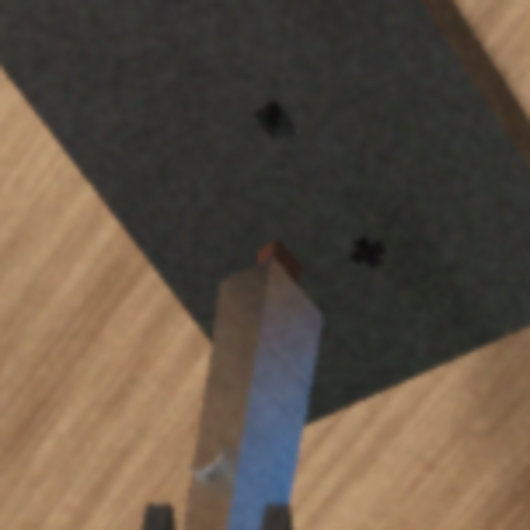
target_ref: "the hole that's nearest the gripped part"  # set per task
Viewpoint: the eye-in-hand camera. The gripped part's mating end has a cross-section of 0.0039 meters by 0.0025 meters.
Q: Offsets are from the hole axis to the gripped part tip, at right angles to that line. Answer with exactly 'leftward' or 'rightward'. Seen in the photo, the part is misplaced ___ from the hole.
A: rightward
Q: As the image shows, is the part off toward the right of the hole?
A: Yes
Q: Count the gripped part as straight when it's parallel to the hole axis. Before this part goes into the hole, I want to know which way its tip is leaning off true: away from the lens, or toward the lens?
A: Toward the lens
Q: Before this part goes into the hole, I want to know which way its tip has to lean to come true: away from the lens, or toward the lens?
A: Away from the lens
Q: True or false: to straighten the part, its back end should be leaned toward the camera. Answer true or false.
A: true
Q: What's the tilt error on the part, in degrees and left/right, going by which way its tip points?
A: 2.7° left
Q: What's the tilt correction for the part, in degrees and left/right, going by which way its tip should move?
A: 2.7° right
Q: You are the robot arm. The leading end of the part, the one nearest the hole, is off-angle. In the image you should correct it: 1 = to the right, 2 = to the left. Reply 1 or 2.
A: 1
